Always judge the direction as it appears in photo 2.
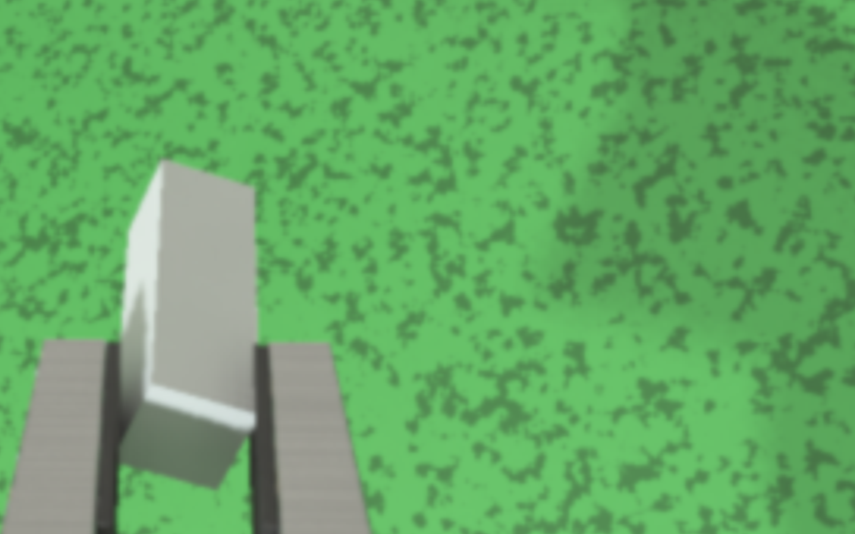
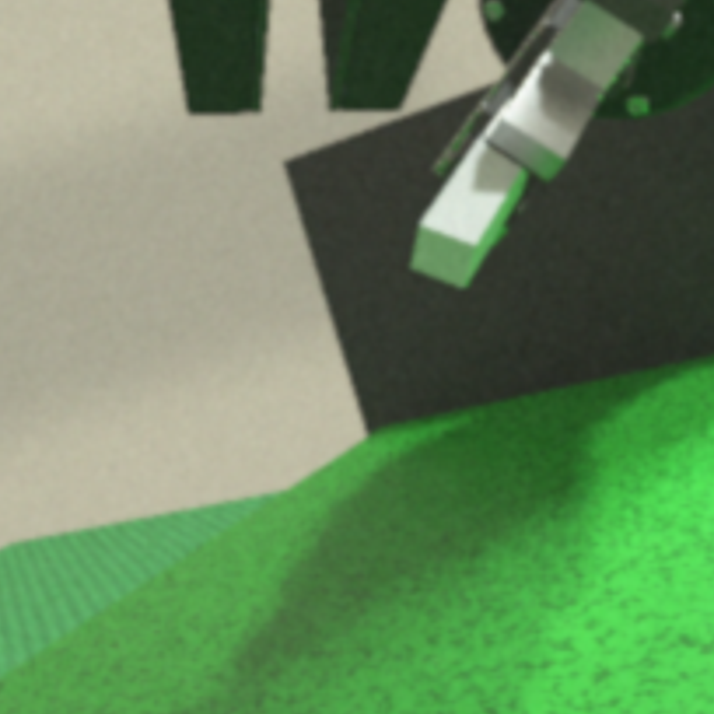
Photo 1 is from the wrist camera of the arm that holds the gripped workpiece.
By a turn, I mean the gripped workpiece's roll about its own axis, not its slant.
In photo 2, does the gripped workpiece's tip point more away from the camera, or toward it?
toward
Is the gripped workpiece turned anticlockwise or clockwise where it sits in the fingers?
anticlockwise
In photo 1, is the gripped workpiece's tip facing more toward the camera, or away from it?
away
